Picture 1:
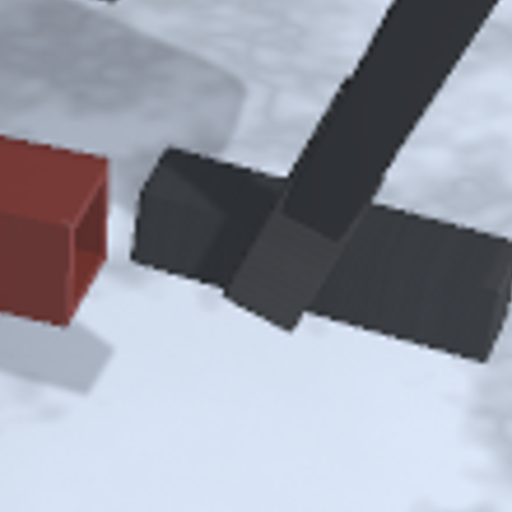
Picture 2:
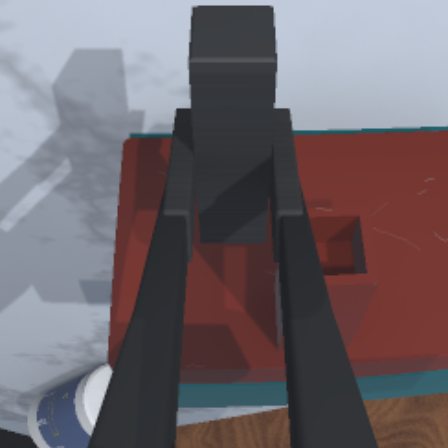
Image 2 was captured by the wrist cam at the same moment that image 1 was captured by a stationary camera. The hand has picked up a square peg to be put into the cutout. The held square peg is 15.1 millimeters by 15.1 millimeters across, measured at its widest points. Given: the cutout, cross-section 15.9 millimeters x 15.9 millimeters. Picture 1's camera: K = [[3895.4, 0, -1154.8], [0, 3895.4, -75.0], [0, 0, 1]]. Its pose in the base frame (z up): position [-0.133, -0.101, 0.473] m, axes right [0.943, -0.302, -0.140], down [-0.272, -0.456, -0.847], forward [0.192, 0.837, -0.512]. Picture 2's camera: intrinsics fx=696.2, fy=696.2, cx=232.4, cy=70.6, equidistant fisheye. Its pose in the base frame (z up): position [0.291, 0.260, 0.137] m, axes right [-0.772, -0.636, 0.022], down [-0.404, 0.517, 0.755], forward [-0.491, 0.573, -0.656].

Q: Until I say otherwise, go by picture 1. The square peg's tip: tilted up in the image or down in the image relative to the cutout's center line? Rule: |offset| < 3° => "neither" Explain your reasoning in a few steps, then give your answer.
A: Tip at (147, 203)
50 mm back along its center line: (448, 287)
If it were straight, that would be at (450, 268)
The difference has a component of 18.9 px down in the image
At about 6.01 px/mm, that's 18.9 / 6.01 = 3.1 mm
Its tail end leans asin(3.1 / 50) = 4° that way, so its tip points up in the image
Answer: Up

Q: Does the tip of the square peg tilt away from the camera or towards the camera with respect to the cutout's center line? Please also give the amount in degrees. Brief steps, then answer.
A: If it were straight, the square peg would be seen about 77° from end-on
It's seen about 80° from end-on
Its tail end leans 80 - 77 = 3° away from the camera, so its tip points towards the camera
Answer: Towards, 3°

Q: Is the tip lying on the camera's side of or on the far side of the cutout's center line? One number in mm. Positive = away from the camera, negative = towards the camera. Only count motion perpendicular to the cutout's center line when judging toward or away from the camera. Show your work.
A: Picture 1: tip at (147, 203), cutout at (88, 242)
Picture 2: tip at (232, 217), cutout at (330, 245)
Let g be the gap along the axis, d the offset away from picture 1's camera, and s the offset downward in picture 1
s ≈ -8.7 mm
In picture 1 it looks 8.0 mm out along the axis: 0.97 g + 0.23 d = 8.0
In picture 2 it looks -24.3 mm across the axis (right is positive): -0.95 d + 0.32 s = -24.3
Solving: g = 2.9 mm, d = 22.6 mm
Answer: 22.6

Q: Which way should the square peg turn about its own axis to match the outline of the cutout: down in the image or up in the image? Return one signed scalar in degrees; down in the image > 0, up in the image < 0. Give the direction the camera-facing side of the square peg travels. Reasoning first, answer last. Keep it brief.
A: Across its tip, its midline runs from (142, 235) to (152, 171)
Matched to the cutout, that would run from (143, 235) to (151, 171)
So it's rolled about 1° up in the image
Answer: 1

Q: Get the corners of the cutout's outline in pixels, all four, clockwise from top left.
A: (104, 178), (102, 254), (72, 307), (74, 230)

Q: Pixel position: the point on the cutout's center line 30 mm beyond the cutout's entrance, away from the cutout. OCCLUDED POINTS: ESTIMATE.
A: (271, 283)

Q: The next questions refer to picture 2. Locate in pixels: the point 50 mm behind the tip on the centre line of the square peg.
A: (232, 67)

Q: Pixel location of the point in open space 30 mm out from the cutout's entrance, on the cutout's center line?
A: (348, 179)

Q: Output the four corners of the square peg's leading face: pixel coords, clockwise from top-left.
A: (204, 193), (261, 193), (262, 242), (203, 242)

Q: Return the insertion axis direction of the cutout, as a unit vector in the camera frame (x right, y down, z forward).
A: [0.00, 0.66, 0.75]

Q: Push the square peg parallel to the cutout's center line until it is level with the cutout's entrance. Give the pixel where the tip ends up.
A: (232, 223)

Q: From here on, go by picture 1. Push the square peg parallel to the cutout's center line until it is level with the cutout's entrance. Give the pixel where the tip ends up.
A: (130, 200)

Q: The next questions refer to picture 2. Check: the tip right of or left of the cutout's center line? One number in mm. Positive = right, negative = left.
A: -24.1

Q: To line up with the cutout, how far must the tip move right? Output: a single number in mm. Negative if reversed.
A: 24.1
